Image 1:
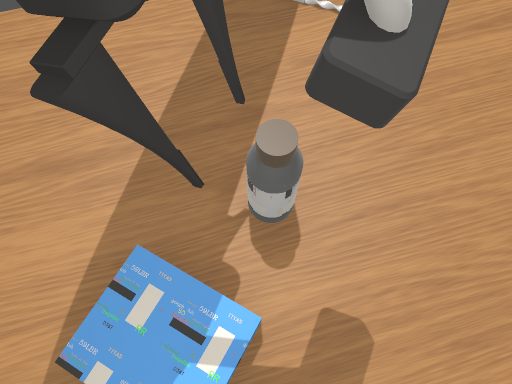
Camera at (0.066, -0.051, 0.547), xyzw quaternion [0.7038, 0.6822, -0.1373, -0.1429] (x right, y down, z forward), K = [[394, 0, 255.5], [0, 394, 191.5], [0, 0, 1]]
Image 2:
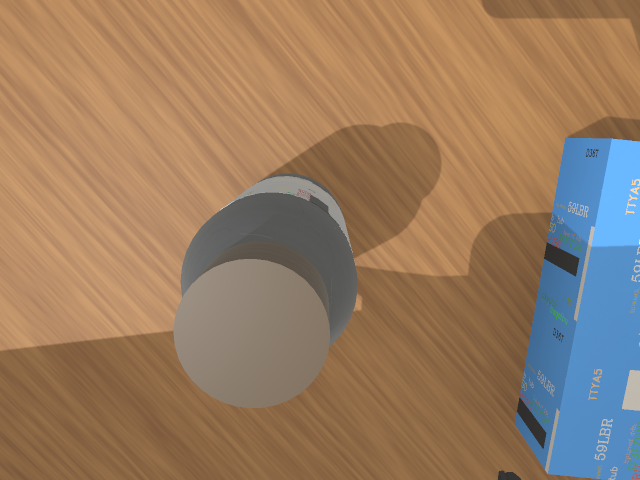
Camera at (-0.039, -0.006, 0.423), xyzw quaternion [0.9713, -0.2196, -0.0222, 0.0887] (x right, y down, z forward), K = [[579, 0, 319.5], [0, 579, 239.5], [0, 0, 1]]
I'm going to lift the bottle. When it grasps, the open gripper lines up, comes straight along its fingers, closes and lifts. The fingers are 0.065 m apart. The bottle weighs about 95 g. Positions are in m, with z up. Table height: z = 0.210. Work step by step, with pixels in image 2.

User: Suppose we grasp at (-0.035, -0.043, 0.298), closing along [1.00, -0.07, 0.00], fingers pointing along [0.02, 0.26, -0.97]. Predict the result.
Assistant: Open fingertips: (273, 326) and (549, 221)
Their height above the table: 0.088 m
Way in: a finger hits the bottle at (273, 405).
Answer: A finger hits the bottle on the way in.
